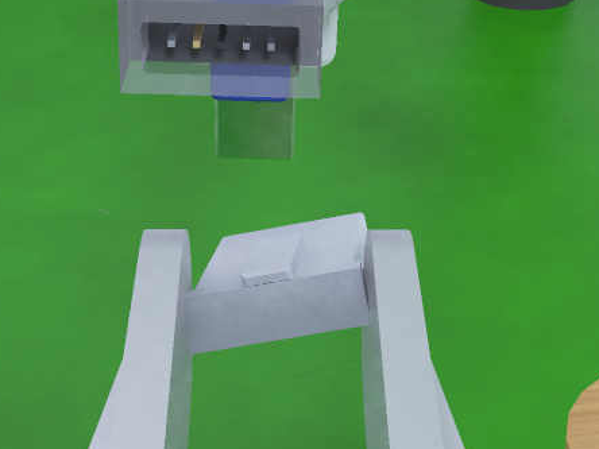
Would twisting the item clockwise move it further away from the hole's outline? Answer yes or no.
No
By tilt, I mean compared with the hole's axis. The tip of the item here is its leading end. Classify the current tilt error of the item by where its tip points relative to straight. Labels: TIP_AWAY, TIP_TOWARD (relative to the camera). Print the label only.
TIP_AWAY
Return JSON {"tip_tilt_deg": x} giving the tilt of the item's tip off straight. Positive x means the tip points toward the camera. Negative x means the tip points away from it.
{"tip_tilt_deg": -9.7}
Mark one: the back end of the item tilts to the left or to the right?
left
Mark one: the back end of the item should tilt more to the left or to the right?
right
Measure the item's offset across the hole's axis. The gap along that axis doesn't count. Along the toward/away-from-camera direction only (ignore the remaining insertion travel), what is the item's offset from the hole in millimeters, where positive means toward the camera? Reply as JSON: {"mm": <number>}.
{"mm": -21}
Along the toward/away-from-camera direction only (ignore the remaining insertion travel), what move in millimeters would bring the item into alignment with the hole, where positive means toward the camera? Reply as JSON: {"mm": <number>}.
{"mm": 21}
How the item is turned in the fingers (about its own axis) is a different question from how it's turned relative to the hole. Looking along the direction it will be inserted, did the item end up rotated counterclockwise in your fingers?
Yes
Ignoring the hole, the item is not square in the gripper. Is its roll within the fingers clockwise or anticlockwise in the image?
Anticlockwise
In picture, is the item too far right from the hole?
Yes
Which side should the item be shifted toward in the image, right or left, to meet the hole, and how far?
Left, 8 mm
